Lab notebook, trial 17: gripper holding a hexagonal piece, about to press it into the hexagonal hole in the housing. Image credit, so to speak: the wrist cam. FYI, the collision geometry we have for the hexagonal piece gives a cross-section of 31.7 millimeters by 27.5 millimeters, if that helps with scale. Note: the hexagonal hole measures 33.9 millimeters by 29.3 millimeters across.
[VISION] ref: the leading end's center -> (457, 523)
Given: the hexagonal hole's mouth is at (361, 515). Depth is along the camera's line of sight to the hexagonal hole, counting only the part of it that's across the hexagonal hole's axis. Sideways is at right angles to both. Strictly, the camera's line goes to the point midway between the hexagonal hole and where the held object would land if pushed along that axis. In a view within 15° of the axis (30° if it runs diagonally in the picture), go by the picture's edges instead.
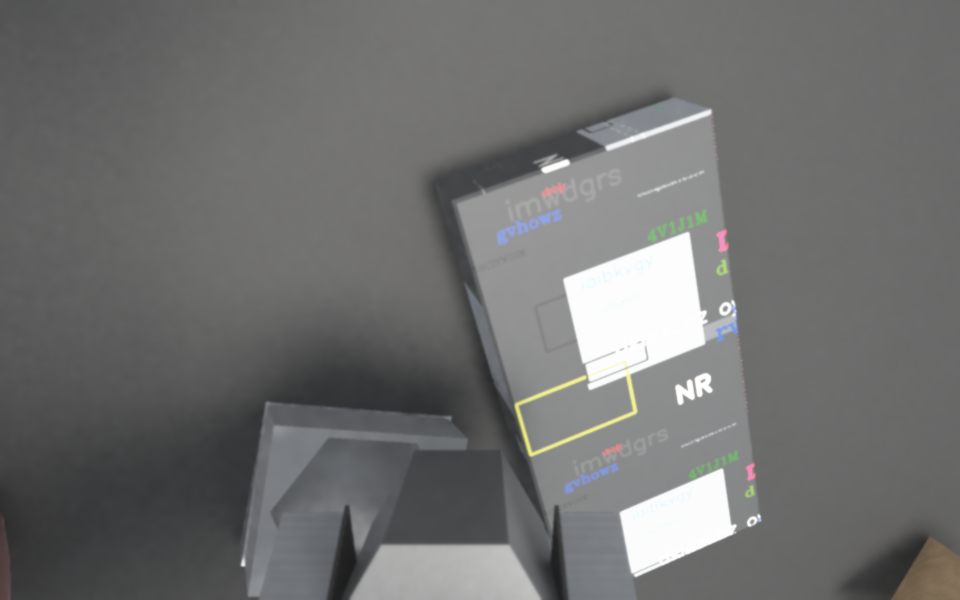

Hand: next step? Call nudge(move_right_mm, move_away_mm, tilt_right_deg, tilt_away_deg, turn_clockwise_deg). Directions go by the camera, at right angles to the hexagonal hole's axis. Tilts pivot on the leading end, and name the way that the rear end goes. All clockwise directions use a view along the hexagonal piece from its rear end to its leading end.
nudge(-14.4, -7.3, 14, 14, 10)

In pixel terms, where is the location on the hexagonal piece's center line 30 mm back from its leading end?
(450, 595)

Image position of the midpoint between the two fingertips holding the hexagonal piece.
(453, 555)

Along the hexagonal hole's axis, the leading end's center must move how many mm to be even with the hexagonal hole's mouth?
9.2 mm

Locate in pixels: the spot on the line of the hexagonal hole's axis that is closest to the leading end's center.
(371, 536)

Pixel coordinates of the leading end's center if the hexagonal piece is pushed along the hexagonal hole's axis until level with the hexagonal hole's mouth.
(443, 503)
